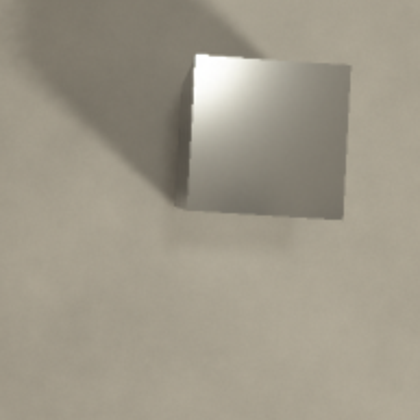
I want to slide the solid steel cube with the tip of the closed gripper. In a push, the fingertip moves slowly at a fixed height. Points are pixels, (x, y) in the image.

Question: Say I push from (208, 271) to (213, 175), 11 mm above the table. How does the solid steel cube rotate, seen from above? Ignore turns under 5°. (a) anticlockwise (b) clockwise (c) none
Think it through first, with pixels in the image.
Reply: In the image, it goes mostly up.
The center of mass is at (252, 144). Projected to the push's height, it's at (243, 147).
The push's line passes left of the center of mass.
Pushing up, left of the center of mass, turns it clockwise.
Answer: b
